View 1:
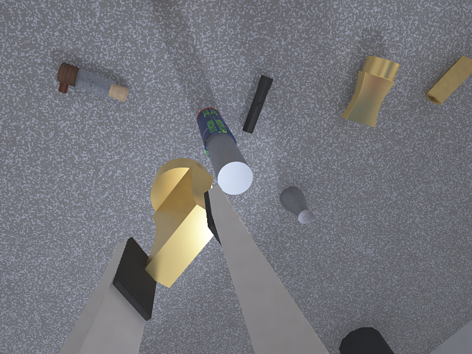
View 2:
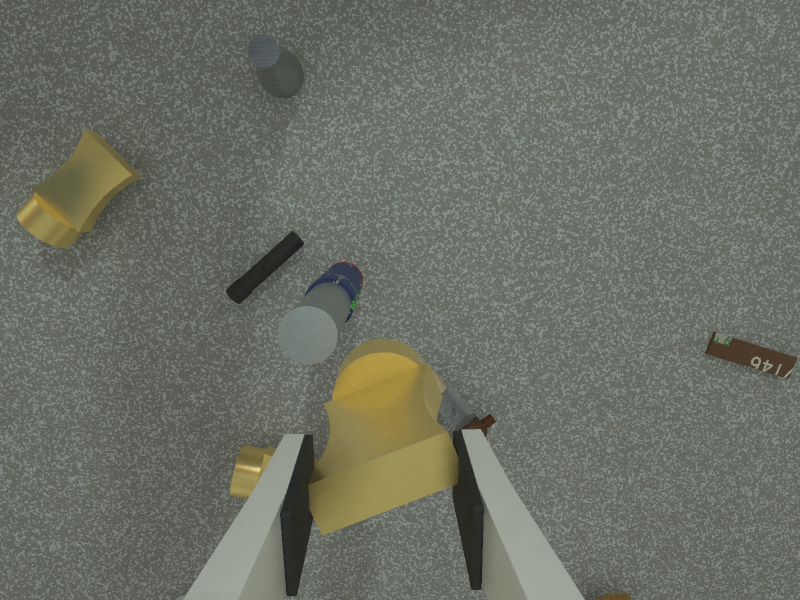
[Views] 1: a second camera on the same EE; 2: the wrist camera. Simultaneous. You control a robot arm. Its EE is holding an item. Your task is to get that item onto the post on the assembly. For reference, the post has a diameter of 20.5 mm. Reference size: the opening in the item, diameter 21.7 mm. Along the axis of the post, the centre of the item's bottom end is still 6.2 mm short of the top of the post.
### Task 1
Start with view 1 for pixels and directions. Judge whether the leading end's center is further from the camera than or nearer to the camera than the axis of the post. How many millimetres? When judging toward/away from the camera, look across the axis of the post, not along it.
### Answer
6.7 mm nearer
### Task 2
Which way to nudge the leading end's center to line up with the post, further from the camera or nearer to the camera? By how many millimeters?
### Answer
6.7 mm further
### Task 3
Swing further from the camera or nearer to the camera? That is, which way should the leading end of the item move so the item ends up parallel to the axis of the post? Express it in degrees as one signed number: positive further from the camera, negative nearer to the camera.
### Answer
-2
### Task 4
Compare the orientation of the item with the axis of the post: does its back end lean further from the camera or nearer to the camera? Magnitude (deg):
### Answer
2° nearer
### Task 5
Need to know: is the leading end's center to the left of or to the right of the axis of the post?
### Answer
left
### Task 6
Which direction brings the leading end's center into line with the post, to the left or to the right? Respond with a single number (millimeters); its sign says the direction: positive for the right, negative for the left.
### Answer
29.1
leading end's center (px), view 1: (182, 185)
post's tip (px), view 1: (235, 178)
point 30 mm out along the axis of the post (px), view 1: (245, 202)
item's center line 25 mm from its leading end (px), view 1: (182, 205)
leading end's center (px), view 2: (383, 383)
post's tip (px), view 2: (307, 335)
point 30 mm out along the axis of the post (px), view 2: (291, 359)
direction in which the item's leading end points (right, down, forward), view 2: [-0.04, -0.19, 0.98]
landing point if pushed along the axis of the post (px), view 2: (383, 377)
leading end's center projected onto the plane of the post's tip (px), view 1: (182, 180)
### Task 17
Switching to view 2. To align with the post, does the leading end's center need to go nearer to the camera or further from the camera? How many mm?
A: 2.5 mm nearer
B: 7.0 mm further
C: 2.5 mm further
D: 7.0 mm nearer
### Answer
D
